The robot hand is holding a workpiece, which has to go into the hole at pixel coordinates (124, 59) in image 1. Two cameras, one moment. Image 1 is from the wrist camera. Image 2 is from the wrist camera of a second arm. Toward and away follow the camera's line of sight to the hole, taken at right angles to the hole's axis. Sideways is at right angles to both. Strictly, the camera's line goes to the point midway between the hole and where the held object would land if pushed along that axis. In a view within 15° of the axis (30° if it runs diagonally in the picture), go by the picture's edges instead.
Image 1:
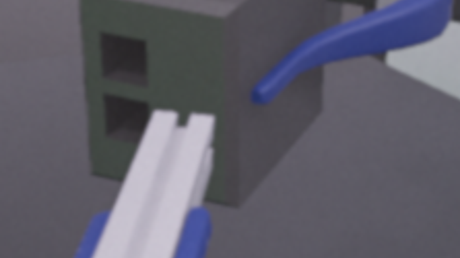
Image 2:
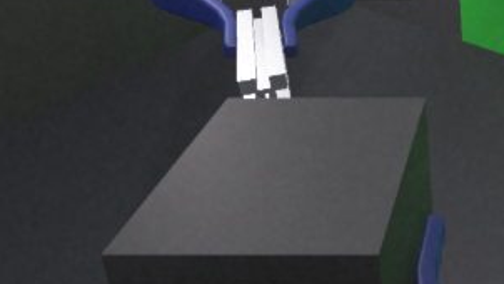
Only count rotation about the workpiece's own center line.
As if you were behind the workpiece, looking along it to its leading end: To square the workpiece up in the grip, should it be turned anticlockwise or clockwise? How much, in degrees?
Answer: anticlockwise, 9 degrees
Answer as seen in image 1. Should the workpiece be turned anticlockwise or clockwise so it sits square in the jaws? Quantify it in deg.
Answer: anticlockwise, 9 degrees
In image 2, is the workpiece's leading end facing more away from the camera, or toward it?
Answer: toward
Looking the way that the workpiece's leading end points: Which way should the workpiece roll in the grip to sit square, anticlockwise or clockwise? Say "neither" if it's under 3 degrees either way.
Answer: anticlockwise
